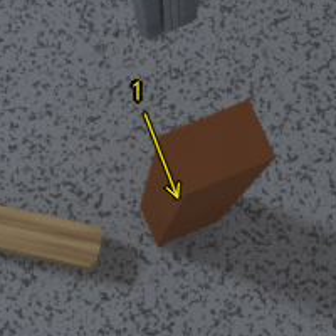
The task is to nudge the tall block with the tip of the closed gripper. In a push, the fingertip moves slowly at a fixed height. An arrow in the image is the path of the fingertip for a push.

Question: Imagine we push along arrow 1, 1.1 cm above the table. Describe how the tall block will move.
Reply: It slides along with almost no turn.
